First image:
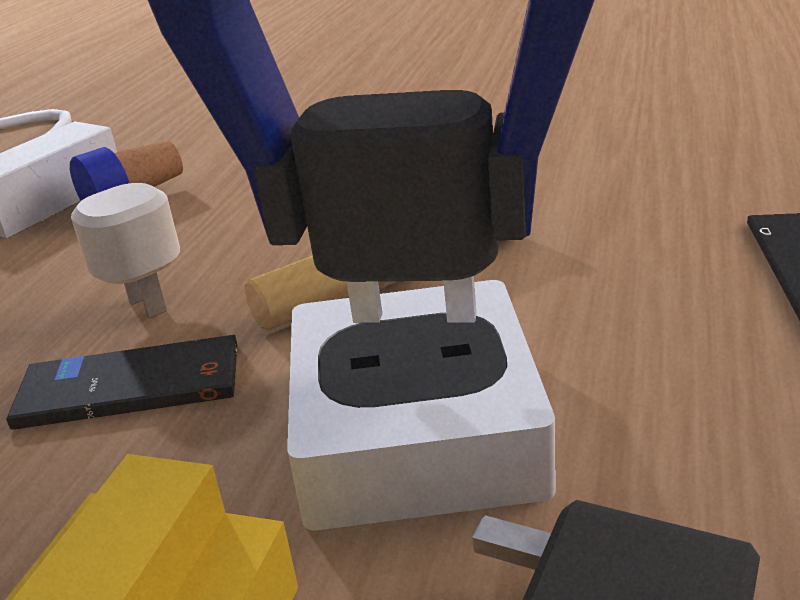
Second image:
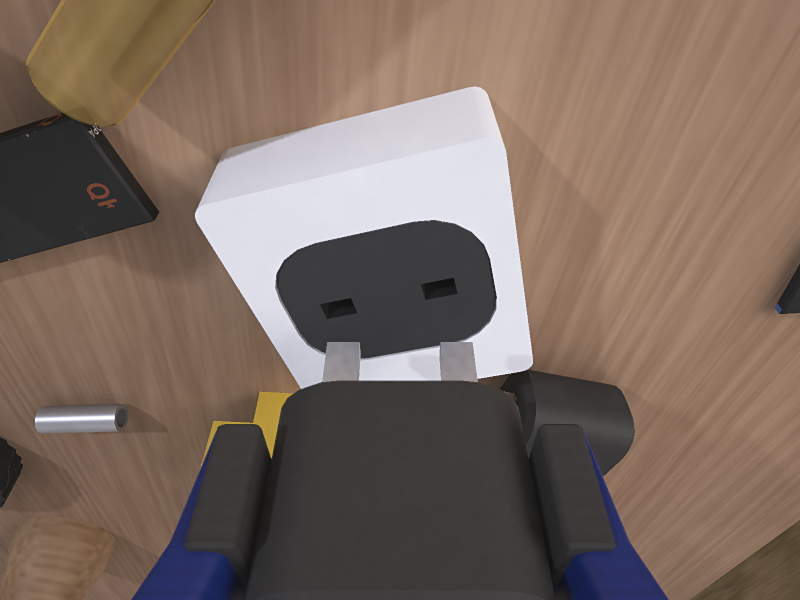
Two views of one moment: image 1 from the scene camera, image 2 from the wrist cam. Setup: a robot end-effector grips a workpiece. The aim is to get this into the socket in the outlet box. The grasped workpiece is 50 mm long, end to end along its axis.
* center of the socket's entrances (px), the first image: x=410, y=356
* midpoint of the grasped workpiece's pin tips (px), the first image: x=414, y=319
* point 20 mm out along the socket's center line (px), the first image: x=402, y=284
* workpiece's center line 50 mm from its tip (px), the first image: x=389, y=111
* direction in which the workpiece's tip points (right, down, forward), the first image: [0.12, 0.85, 0.52]
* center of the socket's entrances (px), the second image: x=388, y=299
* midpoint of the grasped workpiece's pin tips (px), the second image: x=399, y=346
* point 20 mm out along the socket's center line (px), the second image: x=388, y=373
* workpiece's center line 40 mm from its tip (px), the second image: x=399, y=556
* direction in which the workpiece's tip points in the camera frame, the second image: [0.00, -0.69, 0.72]
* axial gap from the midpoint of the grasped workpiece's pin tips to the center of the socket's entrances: 11.8 mm
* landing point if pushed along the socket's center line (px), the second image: x=399, y=305
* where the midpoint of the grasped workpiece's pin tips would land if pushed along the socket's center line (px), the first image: x=418, y=361
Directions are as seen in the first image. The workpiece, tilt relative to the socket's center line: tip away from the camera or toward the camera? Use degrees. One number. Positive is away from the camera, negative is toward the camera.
0
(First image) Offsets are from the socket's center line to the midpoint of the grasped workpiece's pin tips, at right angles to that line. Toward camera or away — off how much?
2.4 mm toward the camera.
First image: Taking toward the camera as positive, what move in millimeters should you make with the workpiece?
-2.4 mm
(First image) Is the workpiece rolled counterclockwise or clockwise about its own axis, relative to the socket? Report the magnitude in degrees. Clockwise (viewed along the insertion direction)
clockwise, 14 degrees
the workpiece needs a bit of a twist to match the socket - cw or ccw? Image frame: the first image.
ccw
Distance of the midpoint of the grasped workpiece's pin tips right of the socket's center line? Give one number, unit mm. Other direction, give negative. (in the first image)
+1.9
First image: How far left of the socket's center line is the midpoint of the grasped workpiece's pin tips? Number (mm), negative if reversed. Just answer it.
-1.9
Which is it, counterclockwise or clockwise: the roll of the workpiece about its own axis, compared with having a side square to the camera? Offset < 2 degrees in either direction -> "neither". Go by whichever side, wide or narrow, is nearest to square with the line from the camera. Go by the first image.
clockwise
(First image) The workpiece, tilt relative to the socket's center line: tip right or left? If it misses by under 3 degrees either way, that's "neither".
neither
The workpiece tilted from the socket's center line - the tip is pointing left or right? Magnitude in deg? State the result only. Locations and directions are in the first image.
right, 1 degree
